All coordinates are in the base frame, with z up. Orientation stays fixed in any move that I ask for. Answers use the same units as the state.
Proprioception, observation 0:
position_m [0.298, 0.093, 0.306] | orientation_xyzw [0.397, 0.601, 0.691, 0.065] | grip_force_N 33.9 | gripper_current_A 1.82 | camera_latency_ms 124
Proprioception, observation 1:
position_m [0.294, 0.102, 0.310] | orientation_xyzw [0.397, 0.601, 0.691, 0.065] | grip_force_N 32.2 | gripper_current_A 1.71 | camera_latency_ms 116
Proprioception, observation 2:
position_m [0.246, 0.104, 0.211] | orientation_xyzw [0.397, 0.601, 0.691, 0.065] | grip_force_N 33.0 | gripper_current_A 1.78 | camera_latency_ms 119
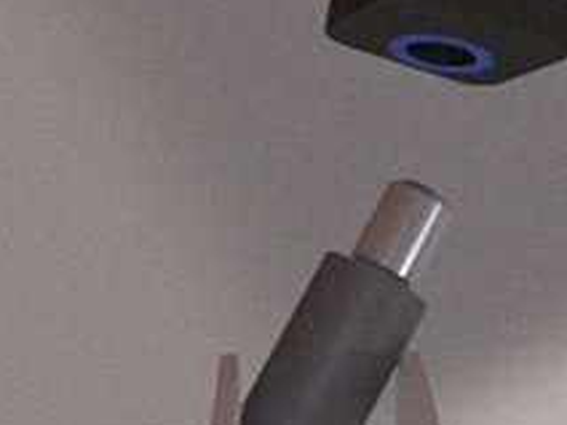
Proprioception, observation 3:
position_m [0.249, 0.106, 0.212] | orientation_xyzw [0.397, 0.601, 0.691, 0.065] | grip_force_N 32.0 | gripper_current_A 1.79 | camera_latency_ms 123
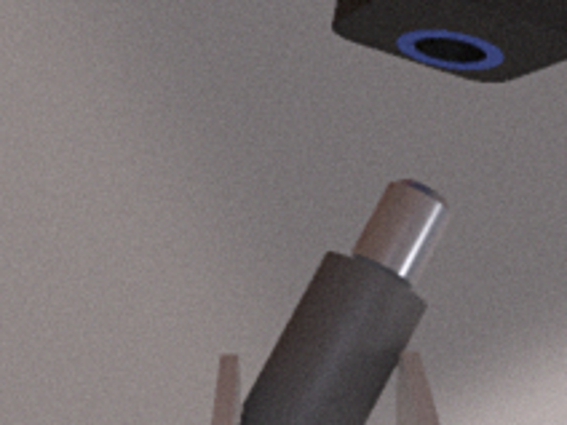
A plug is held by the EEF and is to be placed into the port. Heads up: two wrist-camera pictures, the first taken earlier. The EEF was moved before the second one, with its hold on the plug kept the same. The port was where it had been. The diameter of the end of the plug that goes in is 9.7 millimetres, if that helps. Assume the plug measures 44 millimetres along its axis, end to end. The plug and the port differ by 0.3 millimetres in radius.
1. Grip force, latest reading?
32.0 N

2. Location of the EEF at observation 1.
[0.294, 0.102, 0.310]

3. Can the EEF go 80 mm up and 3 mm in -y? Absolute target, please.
[0.249, 0.103, 0.292]
